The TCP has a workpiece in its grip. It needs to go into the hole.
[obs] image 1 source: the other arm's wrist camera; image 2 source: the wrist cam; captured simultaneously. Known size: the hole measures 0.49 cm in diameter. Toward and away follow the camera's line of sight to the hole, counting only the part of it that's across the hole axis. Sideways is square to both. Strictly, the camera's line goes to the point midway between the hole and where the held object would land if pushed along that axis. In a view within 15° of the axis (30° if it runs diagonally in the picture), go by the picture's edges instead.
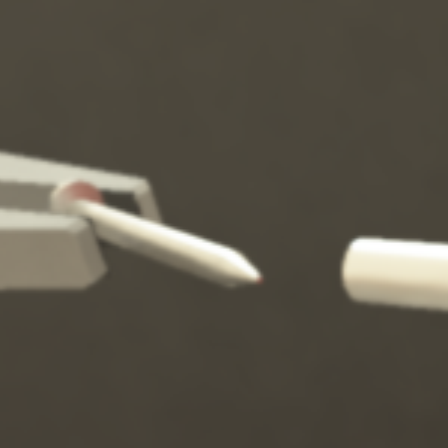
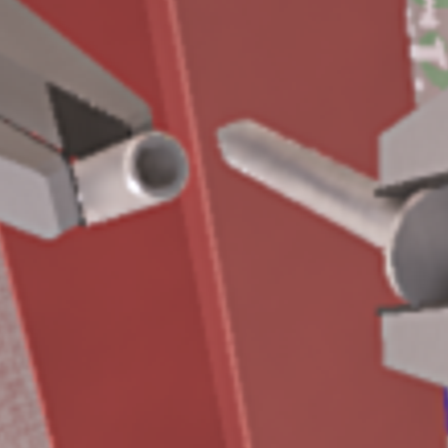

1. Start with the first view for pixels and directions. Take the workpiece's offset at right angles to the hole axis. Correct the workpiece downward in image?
No

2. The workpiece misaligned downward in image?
Yes

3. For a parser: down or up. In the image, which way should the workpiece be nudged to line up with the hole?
up

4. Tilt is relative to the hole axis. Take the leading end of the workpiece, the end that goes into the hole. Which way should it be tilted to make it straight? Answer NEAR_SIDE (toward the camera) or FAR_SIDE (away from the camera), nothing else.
FAR_SIDE

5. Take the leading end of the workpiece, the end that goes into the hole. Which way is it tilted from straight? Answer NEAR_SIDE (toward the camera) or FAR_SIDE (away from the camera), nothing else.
NEAR_SIDE

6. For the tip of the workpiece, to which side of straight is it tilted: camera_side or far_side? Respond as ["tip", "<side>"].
["tip", "camera_side"]

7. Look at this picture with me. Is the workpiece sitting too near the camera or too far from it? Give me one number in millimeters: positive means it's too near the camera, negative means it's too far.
+0.8 mm

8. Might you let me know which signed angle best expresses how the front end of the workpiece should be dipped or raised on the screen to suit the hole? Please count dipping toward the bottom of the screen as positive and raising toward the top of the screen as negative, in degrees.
-7.9°
